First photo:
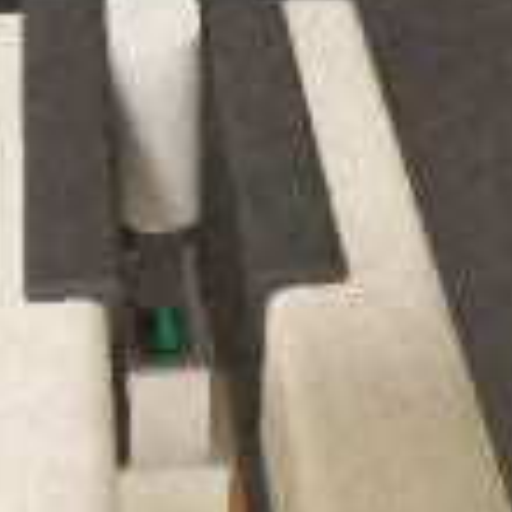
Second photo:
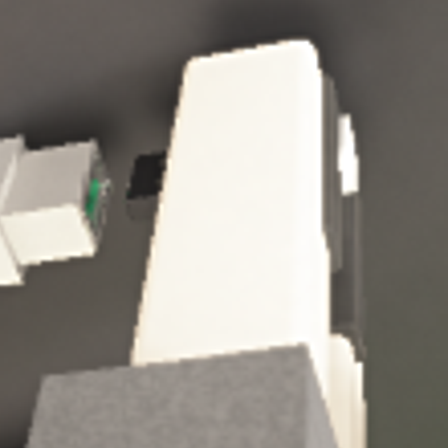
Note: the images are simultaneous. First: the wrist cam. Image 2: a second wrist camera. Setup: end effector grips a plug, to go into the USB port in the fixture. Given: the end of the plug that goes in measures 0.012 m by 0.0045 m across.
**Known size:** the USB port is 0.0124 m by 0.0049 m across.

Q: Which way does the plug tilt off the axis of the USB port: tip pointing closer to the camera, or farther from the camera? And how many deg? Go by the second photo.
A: 0 degrees
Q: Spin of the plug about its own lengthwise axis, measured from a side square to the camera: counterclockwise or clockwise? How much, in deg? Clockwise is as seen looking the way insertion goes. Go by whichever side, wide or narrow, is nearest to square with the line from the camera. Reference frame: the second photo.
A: counterclockwise, 34 degrees
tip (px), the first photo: (156, 265)
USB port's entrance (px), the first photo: (156, 307)
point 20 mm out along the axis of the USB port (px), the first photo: (155, 168)
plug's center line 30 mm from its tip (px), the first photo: (153, 40)
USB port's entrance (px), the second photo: (96, 195)
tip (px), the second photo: (134, 189)
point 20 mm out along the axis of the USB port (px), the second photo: (218, 175)
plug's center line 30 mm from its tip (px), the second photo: (322, 157)
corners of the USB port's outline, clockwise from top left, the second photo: (98, 160), (107, 184), (94, 232), (84, 207)
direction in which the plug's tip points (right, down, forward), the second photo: [-0.98, 0.16, 0.13]
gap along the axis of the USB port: 6.2 mm
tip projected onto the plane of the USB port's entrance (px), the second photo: (96, 195)
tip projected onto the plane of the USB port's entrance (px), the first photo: (157, 306)
